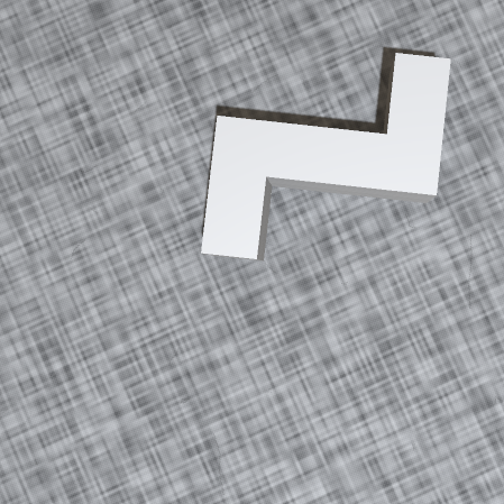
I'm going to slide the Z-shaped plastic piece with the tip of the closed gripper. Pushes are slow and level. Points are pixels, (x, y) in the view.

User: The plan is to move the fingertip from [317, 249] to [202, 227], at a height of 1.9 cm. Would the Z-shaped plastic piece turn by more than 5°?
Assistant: Yes
